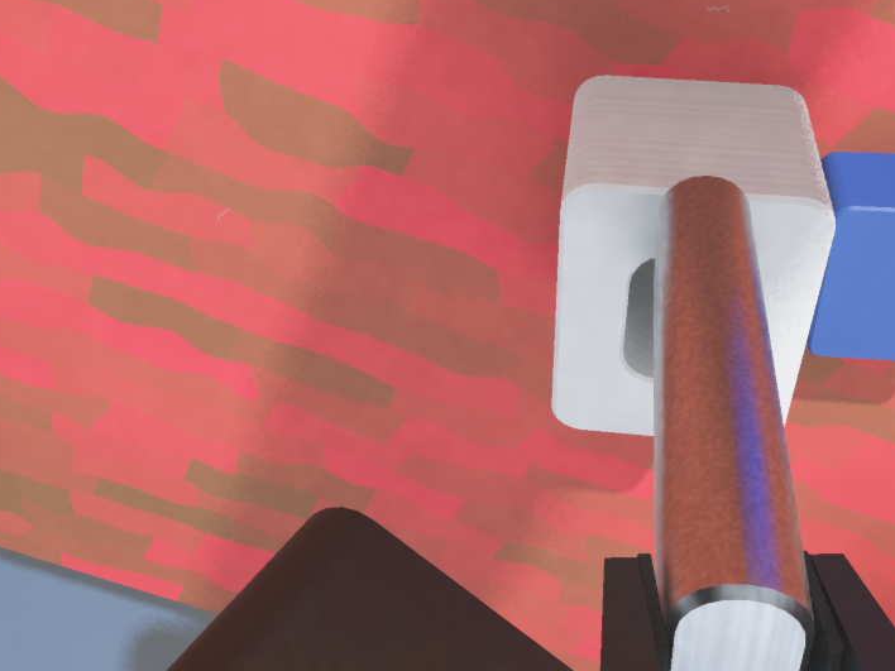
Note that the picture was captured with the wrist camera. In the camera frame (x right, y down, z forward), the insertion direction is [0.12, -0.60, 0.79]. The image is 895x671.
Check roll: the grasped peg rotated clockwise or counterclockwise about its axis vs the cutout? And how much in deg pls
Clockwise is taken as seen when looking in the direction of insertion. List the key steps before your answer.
Across its leading end, its midline runs from (661, 249) to (737, 252)
Matched to the cutout, that would run from (661, 247) to (737, 253)
So it's rolled about 2° counterclockwise
Final answer: 2° counterclockwise
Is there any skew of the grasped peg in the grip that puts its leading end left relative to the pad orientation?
no
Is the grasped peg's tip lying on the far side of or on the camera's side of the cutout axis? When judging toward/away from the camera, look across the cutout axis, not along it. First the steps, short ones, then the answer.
Leading end at (699, 250), cutout at (666, 322)
Gap along the axis ≈ 5.6 mm
Pushed straight in, it lands at (698, 231)
Its miss has a component of 90.0 px towards the camera
Scale that way ≈ 4.03 px/mm
Offset = 90.0 / 4.03 = 22.3 mm
Final answer: camera's side
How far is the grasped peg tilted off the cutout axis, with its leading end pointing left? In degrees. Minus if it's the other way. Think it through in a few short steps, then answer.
Leading end at (699, 250)
50 mm back along its center line: (715, 467)
If it were straight, that would be at (714, 478)
The difference has a component of 1.2 px right
At about 7.49 px/mm, that's 1.2 / 7.49 = 0.2 mm
Its rear end leans asin(0.2 / 50) = 0° that way
Final answer: 0
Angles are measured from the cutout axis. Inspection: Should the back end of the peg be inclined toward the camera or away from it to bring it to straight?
The back end should be inclined 3° away from the camera.
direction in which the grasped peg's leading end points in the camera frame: [0.12, -0.56, 0.82]
